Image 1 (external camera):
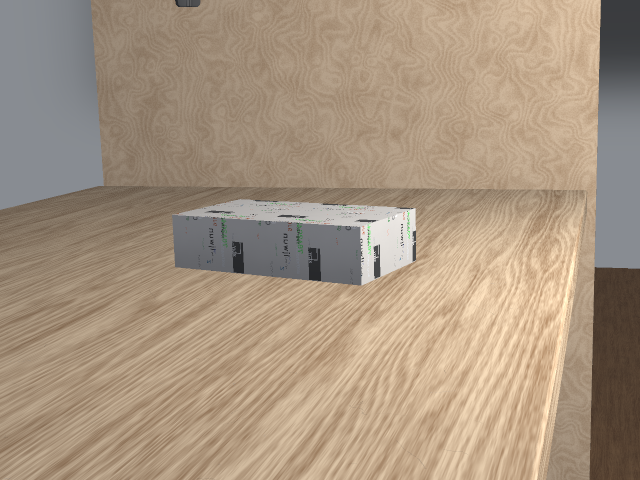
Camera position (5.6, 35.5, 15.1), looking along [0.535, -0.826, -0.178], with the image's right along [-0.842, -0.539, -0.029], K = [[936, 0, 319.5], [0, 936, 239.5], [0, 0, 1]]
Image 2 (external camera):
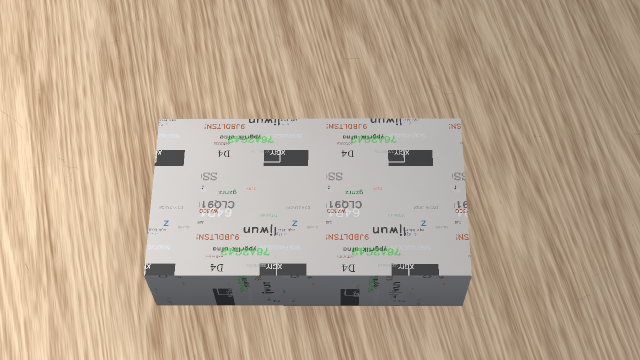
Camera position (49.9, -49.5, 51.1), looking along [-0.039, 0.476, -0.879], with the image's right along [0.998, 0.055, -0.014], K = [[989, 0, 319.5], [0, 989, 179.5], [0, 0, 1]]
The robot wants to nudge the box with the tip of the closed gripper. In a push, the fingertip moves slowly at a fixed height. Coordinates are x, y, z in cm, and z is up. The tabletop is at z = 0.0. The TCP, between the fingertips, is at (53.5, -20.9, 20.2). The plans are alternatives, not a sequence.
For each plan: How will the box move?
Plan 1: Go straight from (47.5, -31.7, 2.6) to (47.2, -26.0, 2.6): It slides along with almost no turn.
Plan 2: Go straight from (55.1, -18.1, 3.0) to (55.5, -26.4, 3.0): It slides, and turns clockwise by about 35° (seen from above).
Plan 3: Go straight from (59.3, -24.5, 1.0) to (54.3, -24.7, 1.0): It slides along with almost no turn.
